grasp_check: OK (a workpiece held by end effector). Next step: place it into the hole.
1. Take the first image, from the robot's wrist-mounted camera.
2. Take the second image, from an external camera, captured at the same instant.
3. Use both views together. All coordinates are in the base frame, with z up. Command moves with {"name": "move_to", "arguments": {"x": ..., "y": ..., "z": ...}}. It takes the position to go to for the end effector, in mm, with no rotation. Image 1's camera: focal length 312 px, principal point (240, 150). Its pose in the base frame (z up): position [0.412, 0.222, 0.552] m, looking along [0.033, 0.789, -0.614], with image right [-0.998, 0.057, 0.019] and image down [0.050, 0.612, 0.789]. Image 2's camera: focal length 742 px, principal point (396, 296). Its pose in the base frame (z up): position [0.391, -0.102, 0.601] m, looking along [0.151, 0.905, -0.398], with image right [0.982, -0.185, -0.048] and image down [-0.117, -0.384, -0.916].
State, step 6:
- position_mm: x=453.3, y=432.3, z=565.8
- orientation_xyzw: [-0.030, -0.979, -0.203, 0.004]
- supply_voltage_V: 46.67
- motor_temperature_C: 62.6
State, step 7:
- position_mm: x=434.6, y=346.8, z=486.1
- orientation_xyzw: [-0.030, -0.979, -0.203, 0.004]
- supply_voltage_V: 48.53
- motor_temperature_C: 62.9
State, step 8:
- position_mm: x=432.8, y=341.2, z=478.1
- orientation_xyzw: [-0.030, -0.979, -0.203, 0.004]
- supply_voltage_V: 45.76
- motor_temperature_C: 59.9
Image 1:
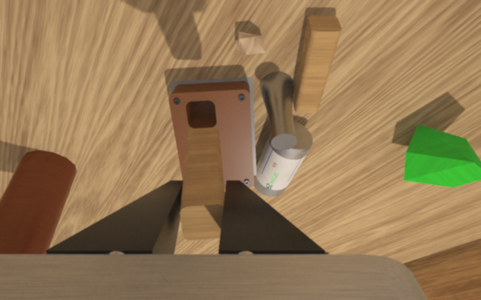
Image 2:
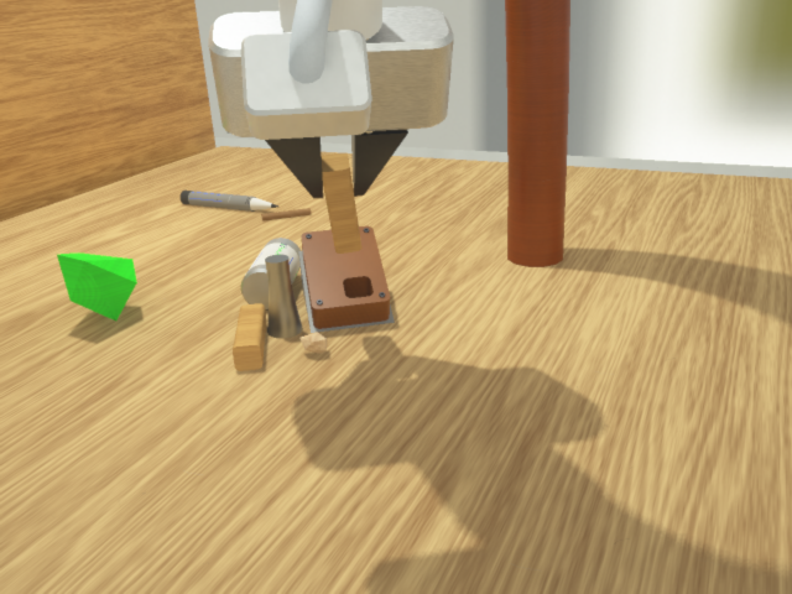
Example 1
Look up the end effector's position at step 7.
x=434.6, y=346.8, z=486.1

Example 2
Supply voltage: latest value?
45.76 V

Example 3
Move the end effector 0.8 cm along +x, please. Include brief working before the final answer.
Now at x=432.8, y=341.2, z=478.1
Move by x=8.0, y=0.0, z=0.0
x: 432.8 + 8.0 = 440.8
y: 341.2 + 0.0 = 341.2
z: 478.1 + 0.0 = 478.1
Final answer: {"name": "move_to", "arguments": {"x": 440.8, "y": 341.2, "z": 478.1}}
